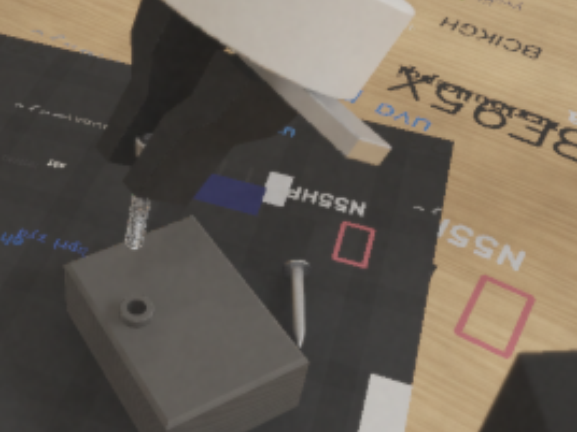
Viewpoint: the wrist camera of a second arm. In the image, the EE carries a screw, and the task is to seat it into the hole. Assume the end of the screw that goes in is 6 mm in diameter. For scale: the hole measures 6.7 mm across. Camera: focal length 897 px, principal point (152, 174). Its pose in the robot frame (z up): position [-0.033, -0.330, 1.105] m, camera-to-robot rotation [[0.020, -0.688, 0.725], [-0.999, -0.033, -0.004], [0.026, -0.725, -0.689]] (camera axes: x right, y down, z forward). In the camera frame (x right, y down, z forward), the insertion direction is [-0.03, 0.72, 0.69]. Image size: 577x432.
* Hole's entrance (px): (136, 307)
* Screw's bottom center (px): (133, 243)
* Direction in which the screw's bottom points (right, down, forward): [-0.14, 0.76, 0.63]
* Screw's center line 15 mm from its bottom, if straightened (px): (134, 211)
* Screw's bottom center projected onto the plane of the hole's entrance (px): (132, 302)
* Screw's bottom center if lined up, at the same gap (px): (137, 248)
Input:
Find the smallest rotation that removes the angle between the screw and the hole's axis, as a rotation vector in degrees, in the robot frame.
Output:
[-6, -4, 0]
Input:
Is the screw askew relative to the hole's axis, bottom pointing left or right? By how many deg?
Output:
Left, 6°
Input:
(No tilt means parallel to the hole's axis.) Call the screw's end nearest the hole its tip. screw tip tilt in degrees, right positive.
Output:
-6
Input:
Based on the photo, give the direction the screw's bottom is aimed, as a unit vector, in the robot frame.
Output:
[-0.07, 0.11, -0.99]
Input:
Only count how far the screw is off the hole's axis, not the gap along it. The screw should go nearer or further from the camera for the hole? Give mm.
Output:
Nearer, 2.2 mm.
